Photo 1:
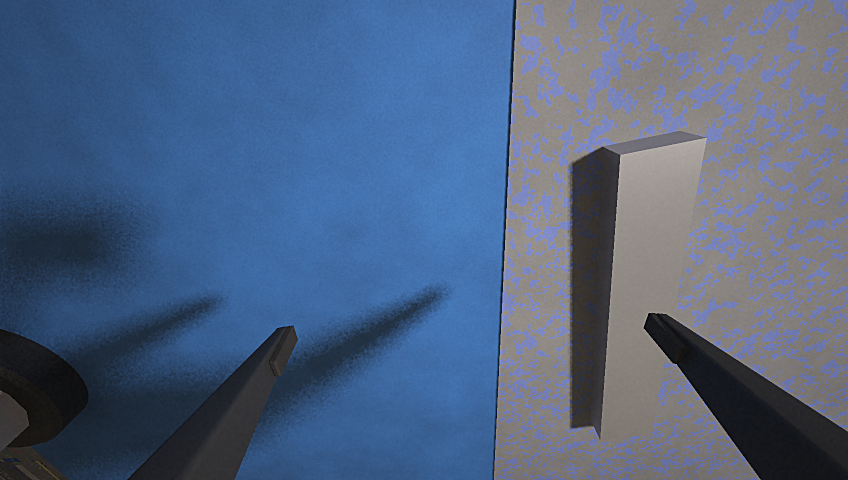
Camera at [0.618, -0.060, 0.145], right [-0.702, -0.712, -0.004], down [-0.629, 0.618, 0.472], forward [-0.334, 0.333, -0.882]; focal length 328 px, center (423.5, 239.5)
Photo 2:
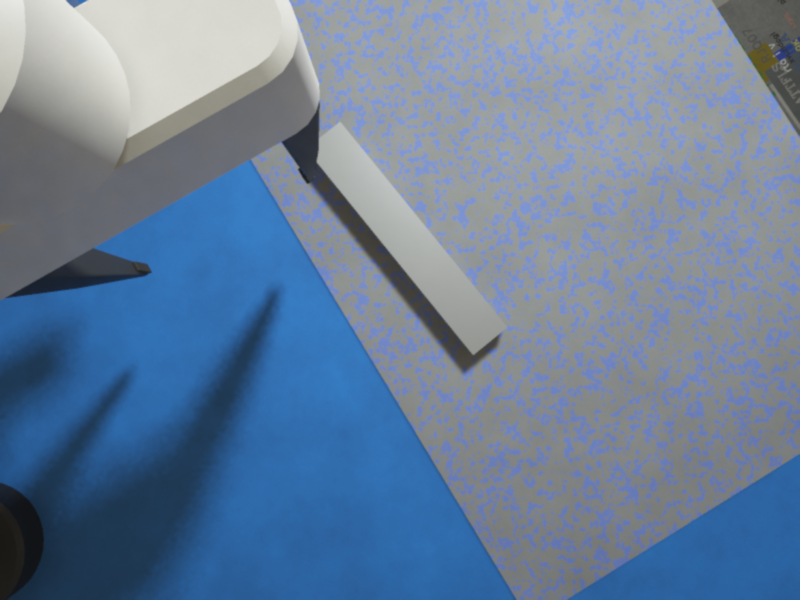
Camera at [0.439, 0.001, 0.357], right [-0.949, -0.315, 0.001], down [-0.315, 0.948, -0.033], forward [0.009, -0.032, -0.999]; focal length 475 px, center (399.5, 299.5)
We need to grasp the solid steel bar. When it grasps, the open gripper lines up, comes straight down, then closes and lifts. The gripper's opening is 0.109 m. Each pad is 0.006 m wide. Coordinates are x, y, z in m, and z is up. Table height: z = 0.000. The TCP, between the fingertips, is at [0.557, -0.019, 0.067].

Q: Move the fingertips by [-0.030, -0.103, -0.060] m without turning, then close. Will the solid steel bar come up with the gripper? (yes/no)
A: no

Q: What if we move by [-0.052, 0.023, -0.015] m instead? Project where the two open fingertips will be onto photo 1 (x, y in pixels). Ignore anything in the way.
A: [378, 398] and [632, 390]

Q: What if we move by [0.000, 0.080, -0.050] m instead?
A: [241, 343] and [446, 336]

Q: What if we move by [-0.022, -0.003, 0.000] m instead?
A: [357, 361] and [687, 351]

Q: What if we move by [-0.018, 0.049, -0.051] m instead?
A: [304, 329] and [513, 322]

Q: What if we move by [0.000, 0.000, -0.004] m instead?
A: [300, 324] and [638, 312]
